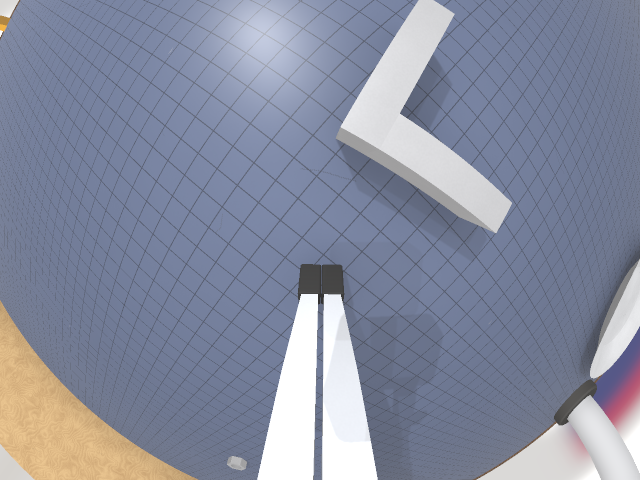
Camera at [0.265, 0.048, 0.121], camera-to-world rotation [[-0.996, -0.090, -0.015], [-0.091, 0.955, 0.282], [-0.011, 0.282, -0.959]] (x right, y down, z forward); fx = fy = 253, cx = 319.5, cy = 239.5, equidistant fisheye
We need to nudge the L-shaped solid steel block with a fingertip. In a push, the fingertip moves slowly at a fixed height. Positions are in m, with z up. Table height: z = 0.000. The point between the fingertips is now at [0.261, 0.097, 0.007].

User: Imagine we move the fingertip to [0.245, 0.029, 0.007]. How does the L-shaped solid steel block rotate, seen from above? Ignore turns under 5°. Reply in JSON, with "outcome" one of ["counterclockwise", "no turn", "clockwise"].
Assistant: {"outcome": "clockwise"}

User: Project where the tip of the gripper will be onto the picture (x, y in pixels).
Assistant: [371, 131]

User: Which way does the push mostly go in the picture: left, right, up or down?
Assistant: up

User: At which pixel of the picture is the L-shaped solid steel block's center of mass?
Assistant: [415, 119]

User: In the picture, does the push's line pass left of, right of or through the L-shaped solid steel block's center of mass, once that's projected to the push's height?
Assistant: Left of it
